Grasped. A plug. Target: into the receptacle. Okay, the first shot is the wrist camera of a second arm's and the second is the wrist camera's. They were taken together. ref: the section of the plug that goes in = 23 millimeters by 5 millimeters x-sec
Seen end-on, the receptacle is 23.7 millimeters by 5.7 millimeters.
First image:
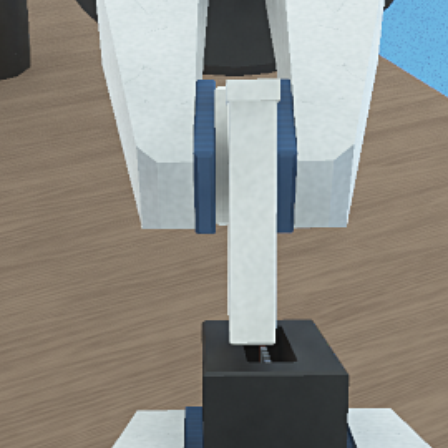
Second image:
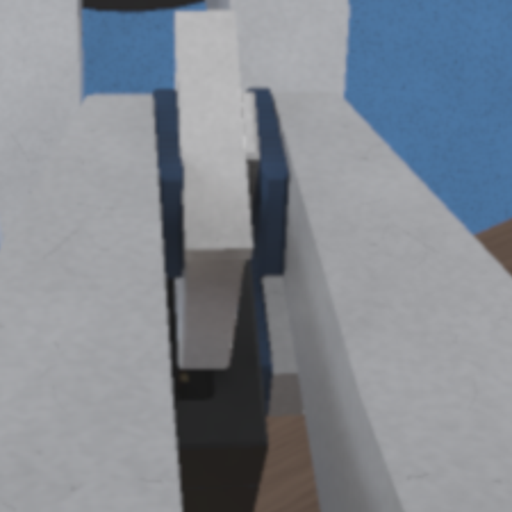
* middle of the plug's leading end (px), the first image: [249, 328]
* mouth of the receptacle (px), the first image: [265, 342]
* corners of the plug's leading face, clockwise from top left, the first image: [228, 314], [266, 314], [275, 345], [230, 345]
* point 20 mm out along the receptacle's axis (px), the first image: [267, 173]
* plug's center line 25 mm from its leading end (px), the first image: [250, 110]
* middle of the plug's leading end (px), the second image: [198, 266]
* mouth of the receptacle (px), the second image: [179, 294]
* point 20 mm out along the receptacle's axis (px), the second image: [185, 196]
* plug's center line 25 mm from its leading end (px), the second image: [210, 138]
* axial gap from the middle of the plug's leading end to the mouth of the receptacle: 0.002 m
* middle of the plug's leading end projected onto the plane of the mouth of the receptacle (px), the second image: [198, 275]
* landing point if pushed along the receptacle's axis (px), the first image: [249, 345]
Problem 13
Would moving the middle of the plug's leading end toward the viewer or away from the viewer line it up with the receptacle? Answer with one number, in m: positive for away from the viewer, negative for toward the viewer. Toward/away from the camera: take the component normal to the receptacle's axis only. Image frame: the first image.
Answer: +0.002
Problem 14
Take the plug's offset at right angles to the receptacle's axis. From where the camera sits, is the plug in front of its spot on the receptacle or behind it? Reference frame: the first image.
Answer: in front
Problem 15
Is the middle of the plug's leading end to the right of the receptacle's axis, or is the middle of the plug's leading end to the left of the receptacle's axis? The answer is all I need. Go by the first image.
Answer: left
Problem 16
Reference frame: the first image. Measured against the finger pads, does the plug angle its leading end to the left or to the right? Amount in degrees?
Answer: 0 degrees
